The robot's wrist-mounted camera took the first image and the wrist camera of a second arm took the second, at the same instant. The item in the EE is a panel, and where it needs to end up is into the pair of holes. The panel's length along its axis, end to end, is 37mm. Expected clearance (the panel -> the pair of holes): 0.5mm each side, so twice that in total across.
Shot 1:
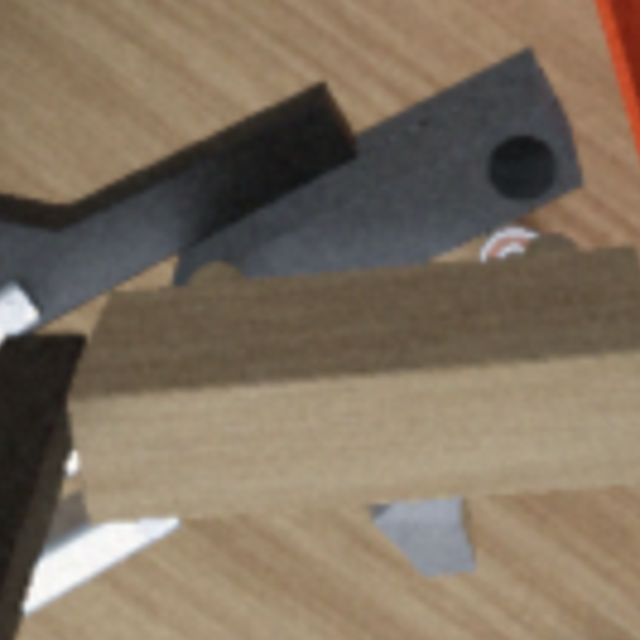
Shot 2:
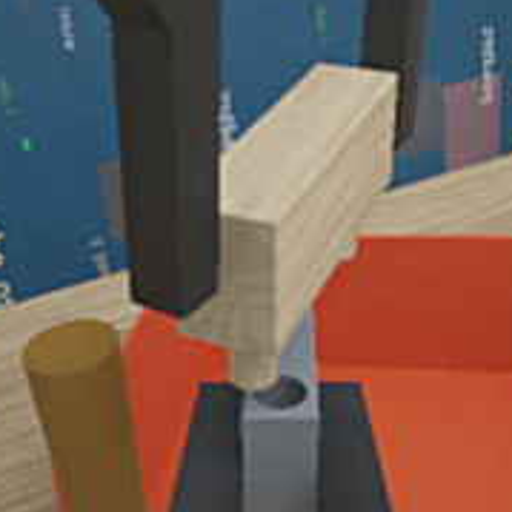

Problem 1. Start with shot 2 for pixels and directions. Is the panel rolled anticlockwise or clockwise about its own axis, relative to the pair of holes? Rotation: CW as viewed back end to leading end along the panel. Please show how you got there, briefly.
Across its leading end, its midline runs from x=278, y=304 to x=318, y=313
Matched to the pair of holes, that would run from x=277, y=308 to x=319, y=308
So it's rolled about 21° clockwise
Answer: clockwise
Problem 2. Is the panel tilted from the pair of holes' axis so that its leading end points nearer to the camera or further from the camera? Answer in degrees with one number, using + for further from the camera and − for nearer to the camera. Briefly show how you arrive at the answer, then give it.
If it were straight, the panel would be seen about 58° from end-on
It's seen about 56° from end-on
Its back end leans 58 - 56 = 2° nearer to the camera, so its leading end points further from the camera
Answer: 2
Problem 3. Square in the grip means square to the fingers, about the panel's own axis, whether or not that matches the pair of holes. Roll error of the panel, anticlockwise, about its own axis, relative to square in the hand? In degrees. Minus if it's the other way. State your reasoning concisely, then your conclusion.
Across its leading end, its midline runs from x=278, y=304 to x=318, y=313
Square in the fingers, that would run from x=280, y=302 to x=317, y=314
So it's rolled about 8° anticlockwise
Answer: 8
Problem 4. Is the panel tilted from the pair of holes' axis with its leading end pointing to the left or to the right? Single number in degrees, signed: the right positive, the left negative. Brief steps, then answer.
Leading end at x=298, y=308
30 mm back along its center line: x=300, y=163
If it were straight, that would be at x=299, y=160
The difference has a component of 0.4 px to the right
At about 5.81 px/mm, that's 0.4 / 5.81 = 0.1 mm
Its back end leans asin(0.1 / 30) = 0° that way
Answer: 0
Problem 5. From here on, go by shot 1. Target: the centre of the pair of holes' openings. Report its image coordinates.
x=374, y=241
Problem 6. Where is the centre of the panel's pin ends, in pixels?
x=384, y=273
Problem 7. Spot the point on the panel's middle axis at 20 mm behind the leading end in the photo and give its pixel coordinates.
x=375, y=357
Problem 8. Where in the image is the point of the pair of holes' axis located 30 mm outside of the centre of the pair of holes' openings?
x=368, y=362
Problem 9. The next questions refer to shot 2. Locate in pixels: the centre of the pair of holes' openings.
x=280, y=321
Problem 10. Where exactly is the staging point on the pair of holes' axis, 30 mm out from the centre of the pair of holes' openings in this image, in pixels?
x=280, y=175
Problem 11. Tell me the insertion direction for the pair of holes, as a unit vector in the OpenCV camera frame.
[0.00, 0.92, 0.40]
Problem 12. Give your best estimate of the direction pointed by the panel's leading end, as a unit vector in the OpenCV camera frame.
[0.00, 0.90, 0.44]
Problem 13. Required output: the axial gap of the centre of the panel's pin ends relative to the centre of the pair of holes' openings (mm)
2.9
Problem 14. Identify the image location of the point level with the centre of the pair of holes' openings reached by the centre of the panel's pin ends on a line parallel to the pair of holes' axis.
x=298, y=321
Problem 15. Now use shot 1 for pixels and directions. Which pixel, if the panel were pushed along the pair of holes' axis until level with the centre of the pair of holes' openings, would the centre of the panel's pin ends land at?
x=384, y=263
